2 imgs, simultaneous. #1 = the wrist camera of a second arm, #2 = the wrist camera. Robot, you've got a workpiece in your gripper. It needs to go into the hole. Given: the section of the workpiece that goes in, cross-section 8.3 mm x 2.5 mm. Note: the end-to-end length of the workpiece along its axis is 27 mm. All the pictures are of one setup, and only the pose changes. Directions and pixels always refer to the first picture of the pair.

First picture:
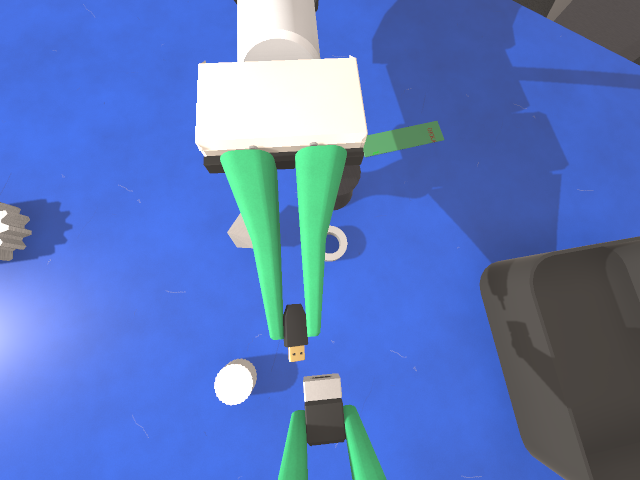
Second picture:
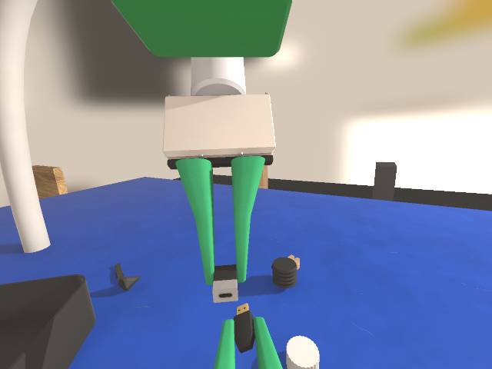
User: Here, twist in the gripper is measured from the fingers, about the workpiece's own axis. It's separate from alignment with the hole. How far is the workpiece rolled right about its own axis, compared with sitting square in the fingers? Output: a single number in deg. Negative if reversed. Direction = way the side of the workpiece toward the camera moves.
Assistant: 22.7

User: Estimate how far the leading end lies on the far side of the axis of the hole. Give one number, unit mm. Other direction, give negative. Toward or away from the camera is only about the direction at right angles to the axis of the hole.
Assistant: 2.3

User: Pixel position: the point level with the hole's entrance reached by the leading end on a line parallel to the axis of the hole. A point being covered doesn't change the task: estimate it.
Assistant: (298, 378)

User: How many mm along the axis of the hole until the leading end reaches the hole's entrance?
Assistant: 7.9 mm

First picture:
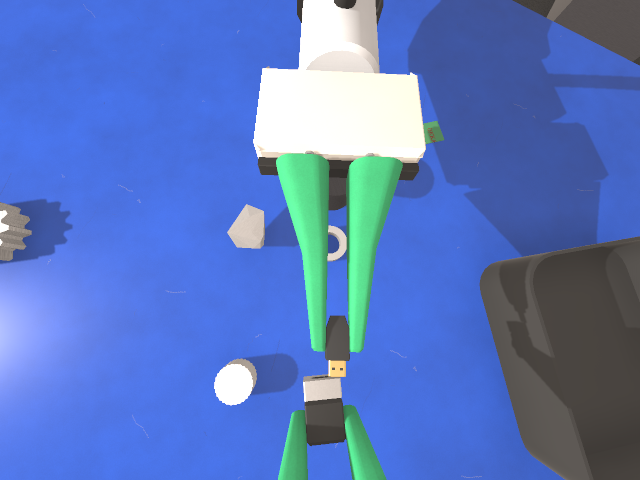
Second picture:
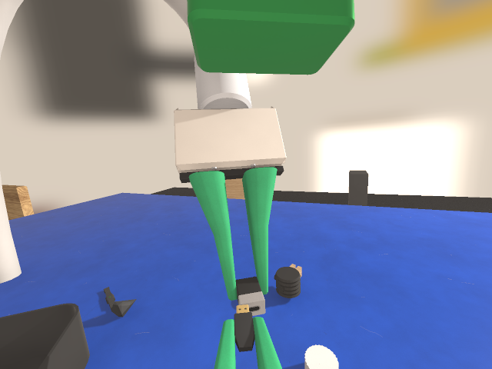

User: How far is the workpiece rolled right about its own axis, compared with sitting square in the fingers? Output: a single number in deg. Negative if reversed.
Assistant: 0.0

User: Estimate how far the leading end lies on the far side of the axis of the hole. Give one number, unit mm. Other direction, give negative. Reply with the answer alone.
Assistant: -4.3

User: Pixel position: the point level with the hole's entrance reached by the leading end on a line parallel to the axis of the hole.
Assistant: (337, 377)

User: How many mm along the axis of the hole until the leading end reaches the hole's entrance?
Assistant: 0.6 mm

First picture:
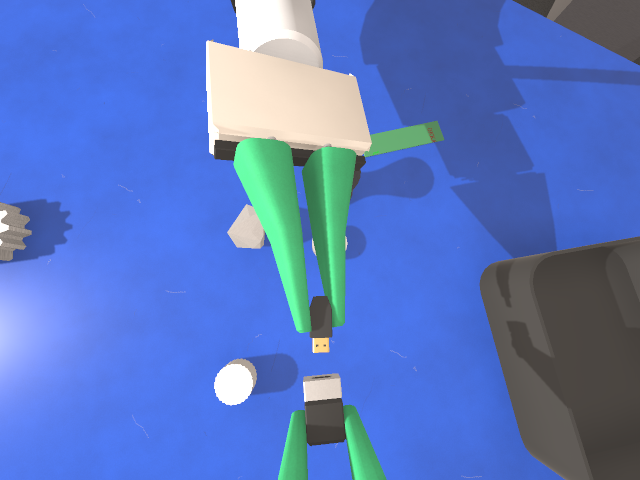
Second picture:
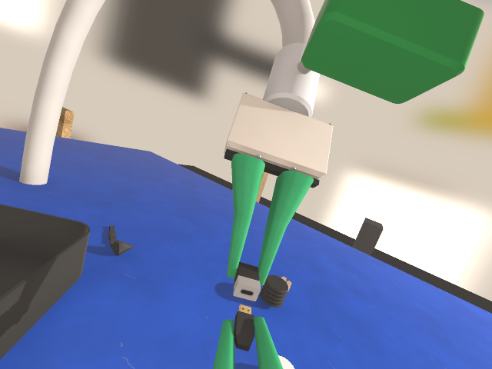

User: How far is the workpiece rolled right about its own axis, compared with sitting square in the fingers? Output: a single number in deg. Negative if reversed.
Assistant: -18.9

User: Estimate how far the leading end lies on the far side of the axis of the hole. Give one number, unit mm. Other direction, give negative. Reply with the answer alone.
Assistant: 1.9

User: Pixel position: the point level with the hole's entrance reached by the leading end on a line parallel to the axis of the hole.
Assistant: (322, 376)

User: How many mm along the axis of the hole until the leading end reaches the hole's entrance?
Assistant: 10.8 mm

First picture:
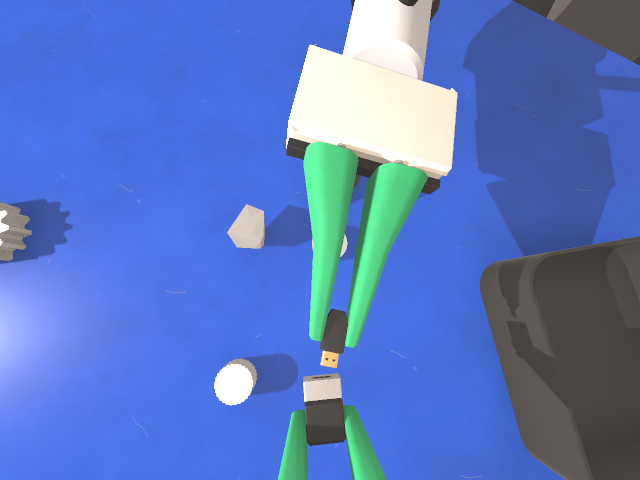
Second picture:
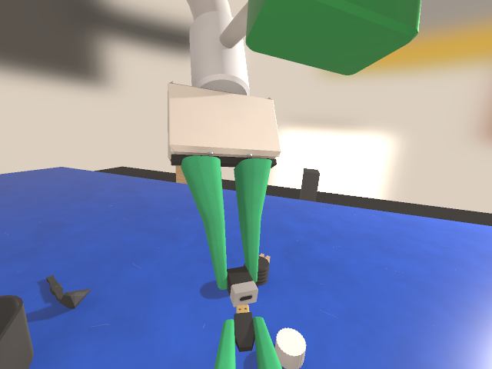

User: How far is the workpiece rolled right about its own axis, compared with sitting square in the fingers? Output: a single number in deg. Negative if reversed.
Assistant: 0.0

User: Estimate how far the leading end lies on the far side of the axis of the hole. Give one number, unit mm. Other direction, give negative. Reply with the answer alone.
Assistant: 1.7

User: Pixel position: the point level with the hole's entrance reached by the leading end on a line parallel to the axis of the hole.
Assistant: (329, 375)

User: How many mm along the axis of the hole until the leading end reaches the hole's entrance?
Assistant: 4.1 mm

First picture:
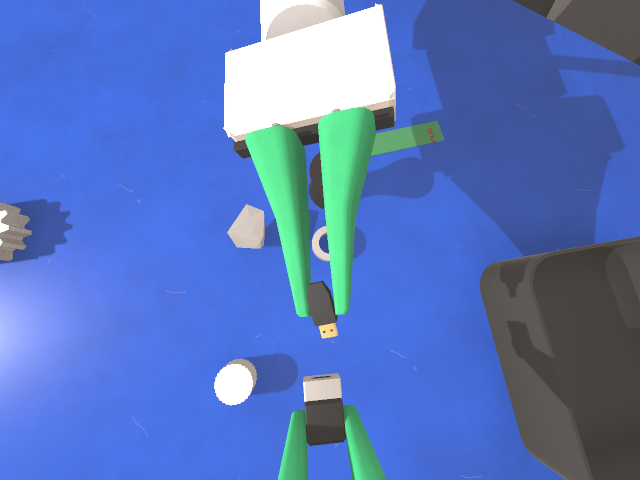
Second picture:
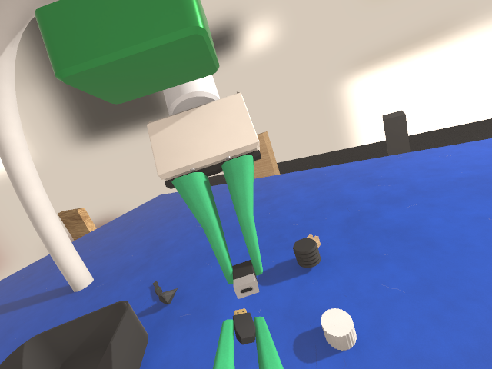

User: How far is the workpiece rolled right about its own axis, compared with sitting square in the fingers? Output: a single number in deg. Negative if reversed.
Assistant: 1.4

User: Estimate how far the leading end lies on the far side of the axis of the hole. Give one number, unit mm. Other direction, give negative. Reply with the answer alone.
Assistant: -2.9

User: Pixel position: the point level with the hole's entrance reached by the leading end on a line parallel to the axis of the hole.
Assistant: (333, 377)

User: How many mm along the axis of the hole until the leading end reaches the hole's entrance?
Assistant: 18.1 mm
